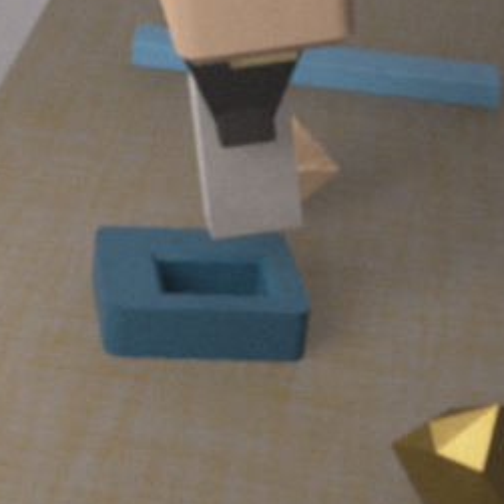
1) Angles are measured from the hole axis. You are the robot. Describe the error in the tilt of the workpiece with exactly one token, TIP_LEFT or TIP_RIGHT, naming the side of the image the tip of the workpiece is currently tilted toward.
TIP_RIGHT

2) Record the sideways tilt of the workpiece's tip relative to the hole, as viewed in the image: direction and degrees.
Right, 11°

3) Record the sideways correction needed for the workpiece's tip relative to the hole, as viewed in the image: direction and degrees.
Left, 11°

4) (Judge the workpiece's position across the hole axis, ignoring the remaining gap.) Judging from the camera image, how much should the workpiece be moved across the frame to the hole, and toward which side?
9 mm toward the left

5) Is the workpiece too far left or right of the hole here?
right

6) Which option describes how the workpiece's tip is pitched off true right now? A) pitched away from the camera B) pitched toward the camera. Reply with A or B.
A

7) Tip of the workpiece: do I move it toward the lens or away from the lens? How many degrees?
Toward the lens, 3°

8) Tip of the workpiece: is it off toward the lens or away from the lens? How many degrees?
Away from the lens, 3°
